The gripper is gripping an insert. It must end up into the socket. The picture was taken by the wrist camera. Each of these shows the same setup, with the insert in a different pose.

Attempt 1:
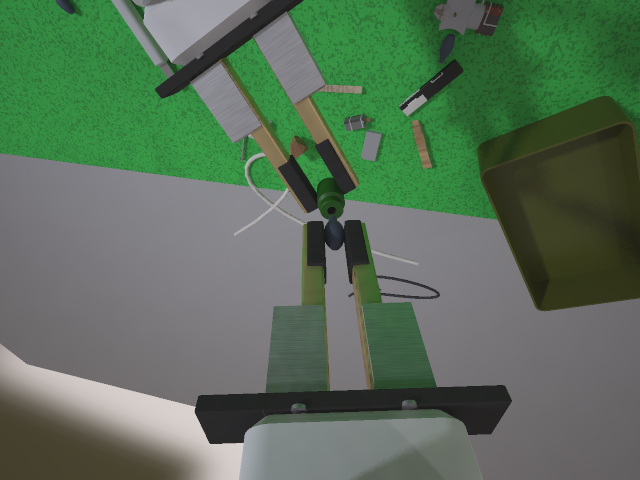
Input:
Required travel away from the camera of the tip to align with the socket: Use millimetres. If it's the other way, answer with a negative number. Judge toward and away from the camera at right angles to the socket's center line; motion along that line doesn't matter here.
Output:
0.0
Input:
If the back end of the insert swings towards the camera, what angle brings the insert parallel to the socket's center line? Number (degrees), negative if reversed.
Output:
0
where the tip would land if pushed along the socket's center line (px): x=331, y=210

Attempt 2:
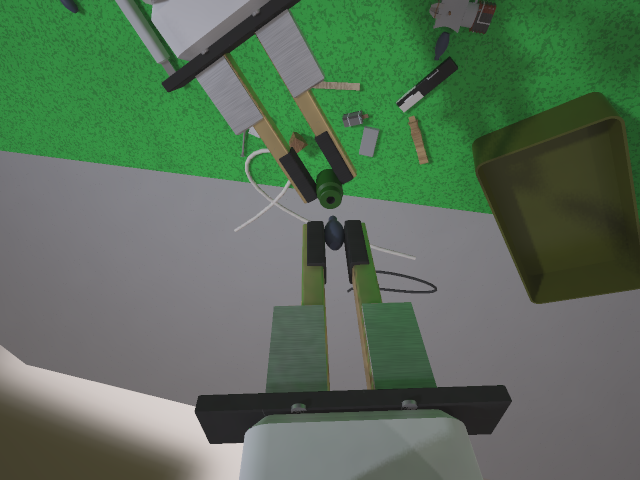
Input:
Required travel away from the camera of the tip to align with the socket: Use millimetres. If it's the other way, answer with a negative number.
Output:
0.0
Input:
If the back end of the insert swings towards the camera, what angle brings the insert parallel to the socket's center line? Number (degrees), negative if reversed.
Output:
0
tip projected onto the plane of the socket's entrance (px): x=330, y=200

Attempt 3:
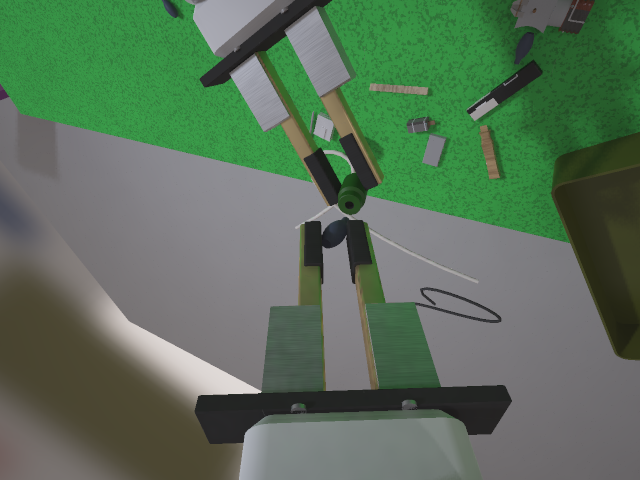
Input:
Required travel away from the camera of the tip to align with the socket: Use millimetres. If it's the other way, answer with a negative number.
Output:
-2.8
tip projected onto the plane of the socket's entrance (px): x=349, y=209

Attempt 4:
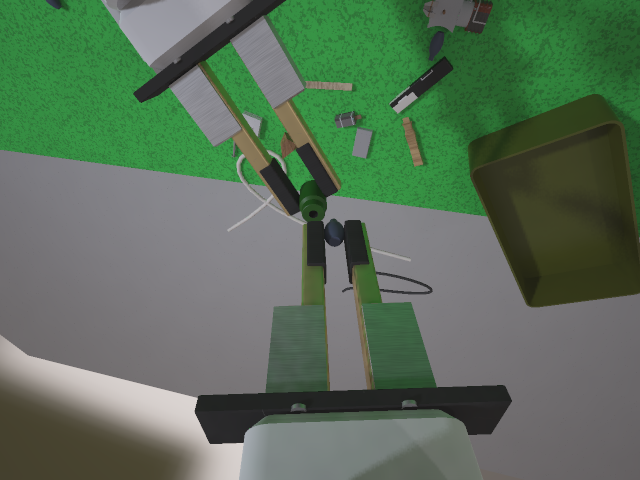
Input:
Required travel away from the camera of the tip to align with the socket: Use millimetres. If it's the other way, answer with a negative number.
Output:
-0.7
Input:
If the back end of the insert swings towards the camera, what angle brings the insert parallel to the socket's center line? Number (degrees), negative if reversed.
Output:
-13
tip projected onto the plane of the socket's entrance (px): x=332, y=214

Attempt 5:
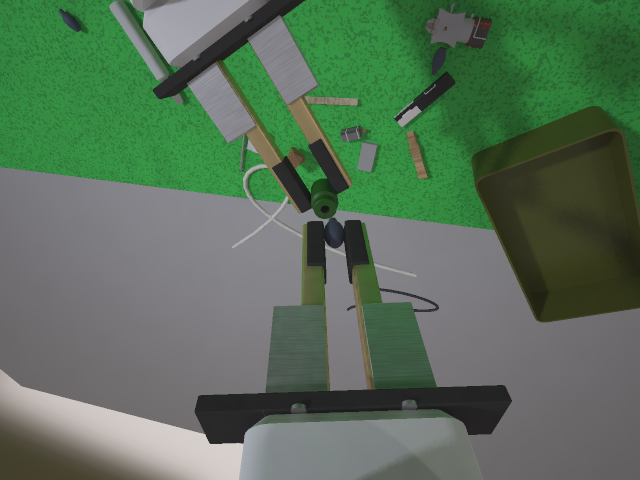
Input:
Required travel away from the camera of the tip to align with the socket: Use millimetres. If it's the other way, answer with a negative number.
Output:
-1.6
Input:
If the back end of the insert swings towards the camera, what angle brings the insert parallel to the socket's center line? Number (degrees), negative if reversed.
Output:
-3
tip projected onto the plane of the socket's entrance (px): x=331, y=211
